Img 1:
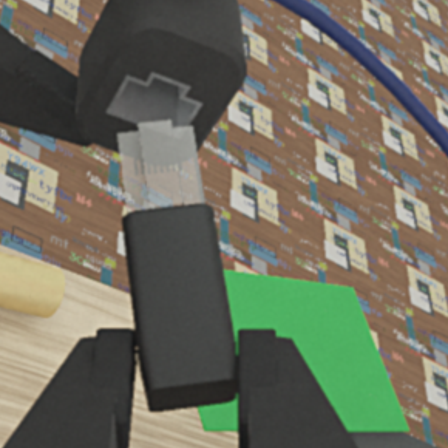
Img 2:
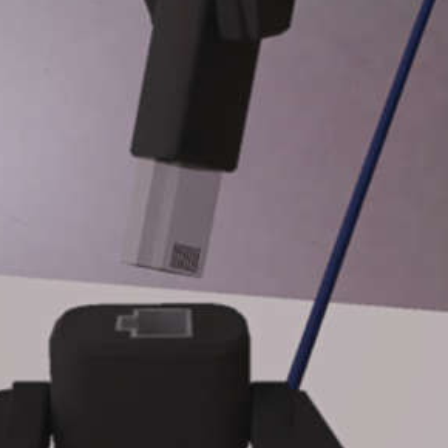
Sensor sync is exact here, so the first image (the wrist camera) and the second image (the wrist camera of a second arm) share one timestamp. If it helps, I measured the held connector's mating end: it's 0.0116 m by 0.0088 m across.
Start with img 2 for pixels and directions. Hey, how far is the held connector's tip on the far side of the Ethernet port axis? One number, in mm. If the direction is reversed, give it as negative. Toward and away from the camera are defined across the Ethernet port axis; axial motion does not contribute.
0
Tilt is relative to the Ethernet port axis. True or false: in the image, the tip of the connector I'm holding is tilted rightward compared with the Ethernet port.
False
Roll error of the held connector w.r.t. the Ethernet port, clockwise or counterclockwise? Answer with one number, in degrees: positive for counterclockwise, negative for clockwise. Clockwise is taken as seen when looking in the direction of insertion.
28
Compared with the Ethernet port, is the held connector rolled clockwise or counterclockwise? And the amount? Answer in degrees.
Counterclockwise, 28 degrees
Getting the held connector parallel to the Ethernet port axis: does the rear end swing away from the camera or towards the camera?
Towards
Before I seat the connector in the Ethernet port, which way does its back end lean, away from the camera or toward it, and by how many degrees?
Away from the camera, by 12 degrees.
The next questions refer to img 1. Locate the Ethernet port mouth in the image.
[154, 107]
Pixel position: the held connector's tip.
[155, 140]
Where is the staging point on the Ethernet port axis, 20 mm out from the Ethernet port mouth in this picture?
[155, 194]
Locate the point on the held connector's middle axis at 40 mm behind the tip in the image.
[190, 379]
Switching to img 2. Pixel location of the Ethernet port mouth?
[161, 322]
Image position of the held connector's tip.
[162, 270]
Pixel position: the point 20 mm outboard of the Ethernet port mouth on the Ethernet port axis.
[159, 183]
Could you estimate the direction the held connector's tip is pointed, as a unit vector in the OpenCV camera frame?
[-0.19, 0.98, 0.07]
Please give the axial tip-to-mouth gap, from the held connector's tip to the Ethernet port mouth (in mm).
8 mm
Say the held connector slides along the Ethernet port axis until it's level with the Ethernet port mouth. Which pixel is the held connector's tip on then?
[162, 322]
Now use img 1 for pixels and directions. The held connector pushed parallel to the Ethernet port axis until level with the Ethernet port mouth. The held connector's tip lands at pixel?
[154, 108]
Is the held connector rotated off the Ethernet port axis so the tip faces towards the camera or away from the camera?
Towards
